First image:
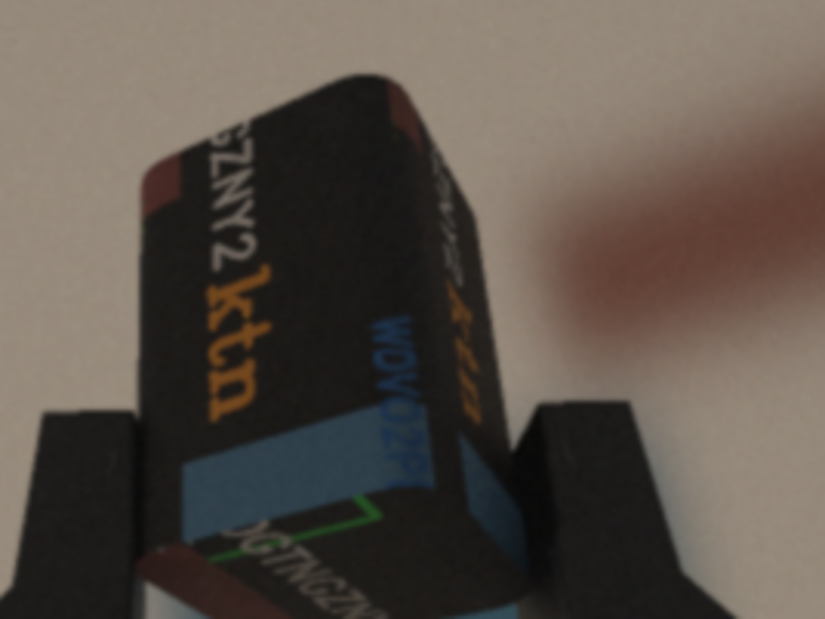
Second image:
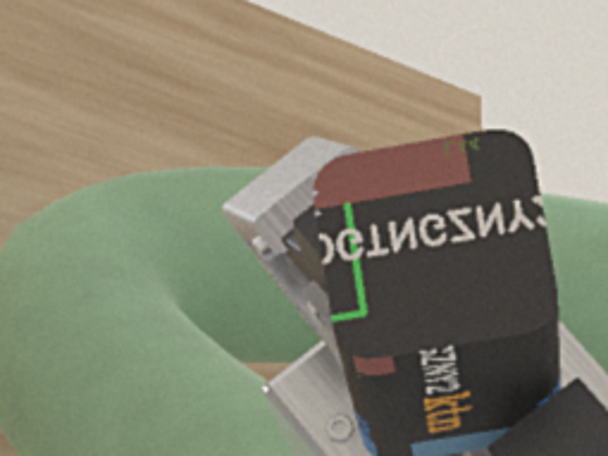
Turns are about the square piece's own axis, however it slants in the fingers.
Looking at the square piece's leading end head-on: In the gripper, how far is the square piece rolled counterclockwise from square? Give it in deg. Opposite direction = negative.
-30
